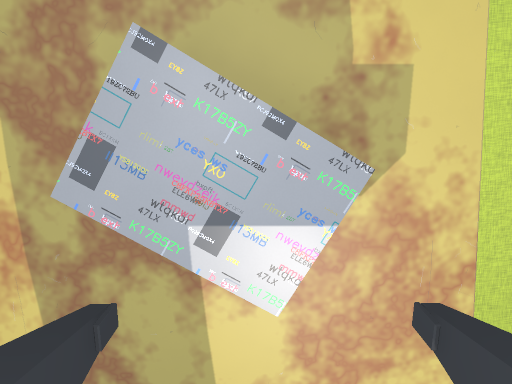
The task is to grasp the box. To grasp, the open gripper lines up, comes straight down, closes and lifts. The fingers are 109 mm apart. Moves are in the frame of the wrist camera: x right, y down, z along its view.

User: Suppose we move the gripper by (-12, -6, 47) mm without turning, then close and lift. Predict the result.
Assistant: It slips out as the fingers close.

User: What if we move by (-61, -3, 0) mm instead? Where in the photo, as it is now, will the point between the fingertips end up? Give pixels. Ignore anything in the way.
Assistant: (101, 304)
